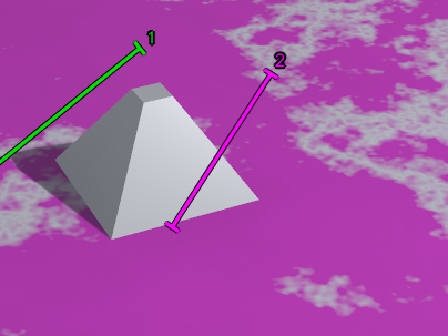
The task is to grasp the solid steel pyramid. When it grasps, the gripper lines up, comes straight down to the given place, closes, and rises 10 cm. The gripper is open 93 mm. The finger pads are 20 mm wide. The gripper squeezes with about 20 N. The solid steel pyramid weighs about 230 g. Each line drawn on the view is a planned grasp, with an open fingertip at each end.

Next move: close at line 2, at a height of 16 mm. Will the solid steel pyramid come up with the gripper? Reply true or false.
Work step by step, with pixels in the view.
Open fingertips: (172, 227) and (271, 73)
Way in: clear.
The fingers overlap it by 7 mm from their tips.
They meet a corner or a slope.
That's too steep for friction to hold.
Answer: false
